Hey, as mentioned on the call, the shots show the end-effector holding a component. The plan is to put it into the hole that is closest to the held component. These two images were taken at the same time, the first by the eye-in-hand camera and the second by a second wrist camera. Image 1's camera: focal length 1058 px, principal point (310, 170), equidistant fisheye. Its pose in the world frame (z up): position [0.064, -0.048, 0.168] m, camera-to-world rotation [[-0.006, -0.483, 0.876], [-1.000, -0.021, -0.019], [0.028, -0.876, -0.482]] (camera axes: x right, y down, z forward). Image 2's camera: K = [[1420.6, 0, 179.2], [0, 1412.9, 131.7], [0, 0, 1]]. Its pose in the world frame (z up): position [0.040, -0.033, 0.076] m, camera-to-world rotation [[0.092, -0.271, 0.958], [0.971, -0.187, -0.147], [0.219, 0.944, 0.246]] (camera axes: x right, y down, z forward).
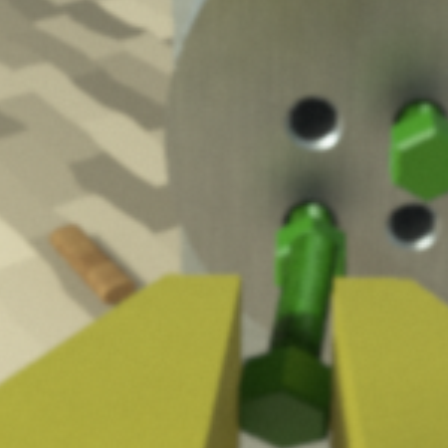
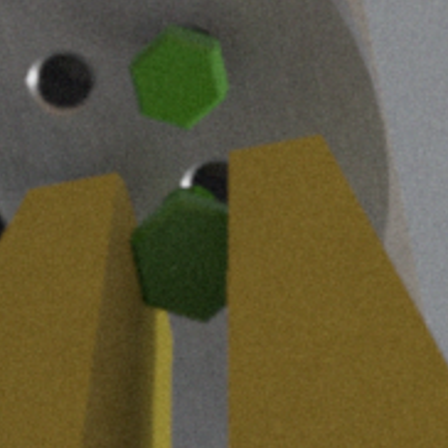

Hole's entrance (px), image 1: (313, 122)
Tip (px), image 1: (314, 247)
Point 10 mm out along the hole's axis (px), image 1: (314, 165)
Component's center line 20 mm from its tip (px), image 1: (285, 404)
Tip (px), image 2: (189, 214)
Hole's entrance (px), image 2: (216, 189)
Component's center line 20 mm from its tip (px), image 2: (191, 257)
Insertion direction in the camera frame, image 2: [0.09, -0.27, 0.96]
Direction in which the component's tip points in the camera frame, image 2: [0.00, -0.09, 1.00]
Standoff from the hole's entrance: 19.1 mm
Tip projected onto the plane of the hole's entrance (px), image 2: (206, 149)
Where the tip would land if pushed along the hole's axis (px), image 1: (313, 155)
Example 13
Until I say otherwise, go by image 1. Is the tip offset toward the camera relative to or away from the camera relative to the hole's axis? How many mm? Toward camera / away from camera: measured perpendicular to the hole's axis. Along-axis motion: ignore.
Away, 4.2 mm
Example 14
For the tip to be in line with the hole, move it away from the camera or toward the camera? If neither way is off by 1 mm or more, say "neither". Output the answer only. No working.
Toward
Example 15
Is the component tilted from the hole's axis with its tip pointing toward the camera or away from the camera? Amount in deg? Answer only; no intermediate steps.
Toward, 9°
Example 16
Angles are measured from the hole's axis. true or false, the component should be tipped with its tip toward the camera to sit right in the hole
false
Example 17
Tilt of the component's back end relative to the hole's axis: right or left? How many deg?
Left, 8°
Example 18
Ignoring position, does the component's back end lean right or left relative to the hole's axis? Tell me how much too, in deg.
Left, 8°
